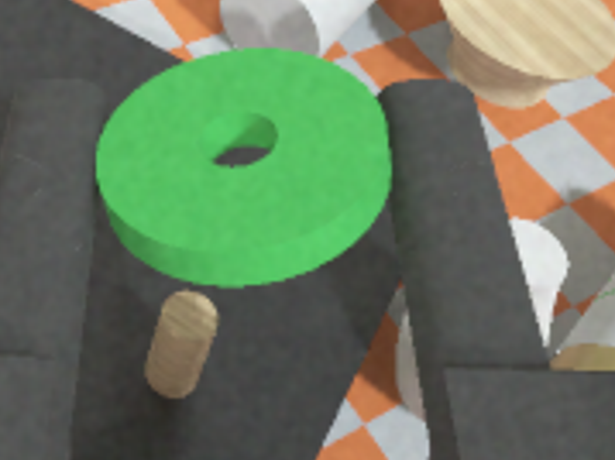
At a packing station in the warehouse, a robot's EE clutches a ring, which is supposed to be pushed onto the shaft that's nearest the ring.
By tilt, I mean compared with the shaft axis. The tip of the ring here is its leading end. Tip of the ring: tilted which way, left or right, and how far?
21.9° to the right

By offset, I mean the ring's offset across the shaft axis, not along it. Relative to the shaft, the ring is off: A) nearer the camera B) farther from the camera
A

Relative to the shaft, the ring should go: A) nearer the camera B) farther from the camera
B

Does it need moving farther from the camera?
Yes.

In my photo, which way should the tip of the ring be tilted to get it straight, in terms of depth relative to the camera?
Away from the camera

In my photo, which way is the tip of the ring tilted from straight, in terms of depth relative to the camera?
Toward the camera
